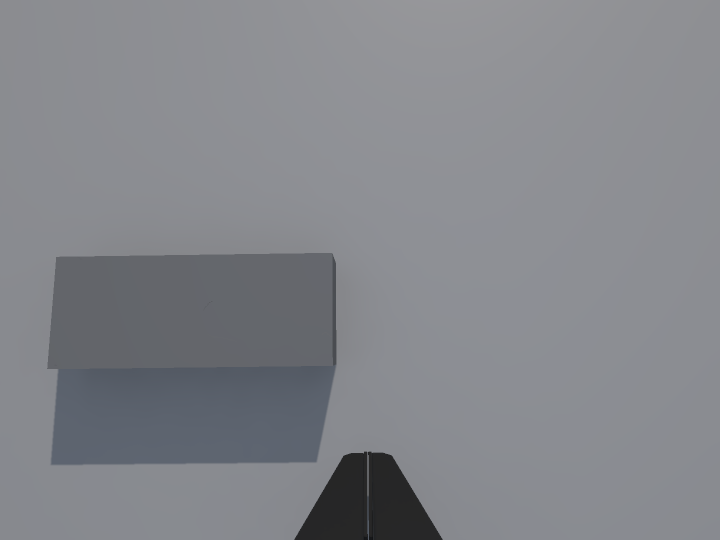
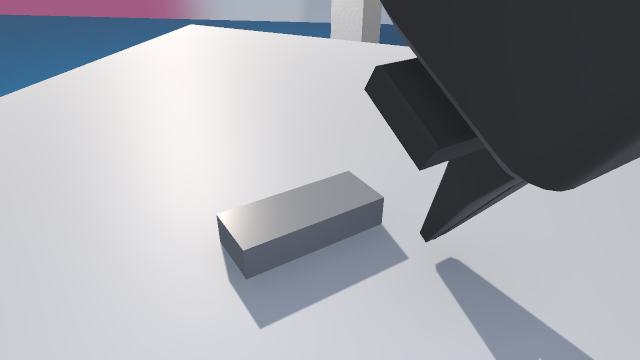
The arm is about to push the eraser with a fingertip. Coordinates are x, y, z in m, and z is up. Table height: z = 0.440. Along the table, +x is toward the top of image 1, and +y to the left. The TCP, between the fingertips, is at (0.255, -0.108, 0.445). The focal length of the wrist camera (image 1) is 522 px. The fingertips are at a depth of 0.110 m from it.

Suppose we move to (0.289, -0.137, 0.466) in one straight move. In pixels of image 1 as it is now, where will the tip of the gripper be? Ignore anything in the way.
(530, 288)

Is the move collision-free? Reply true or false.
true

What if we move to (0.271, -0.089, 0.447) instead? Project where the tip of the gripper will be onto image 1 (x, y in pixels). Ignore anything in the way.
(276, 381)
